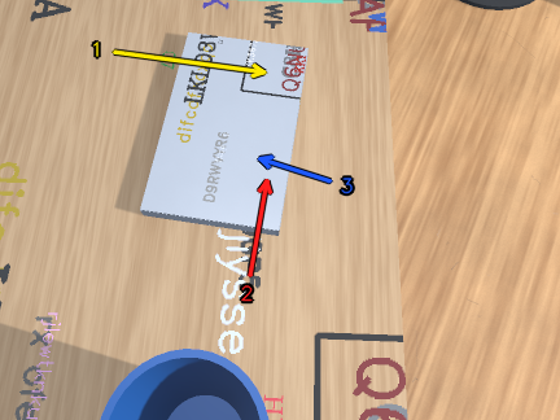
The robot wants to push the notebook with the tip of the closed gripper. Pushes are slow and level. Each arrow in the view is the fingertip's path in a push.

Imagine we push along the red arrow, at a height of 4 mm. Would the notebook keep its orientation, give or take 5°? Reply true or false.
false
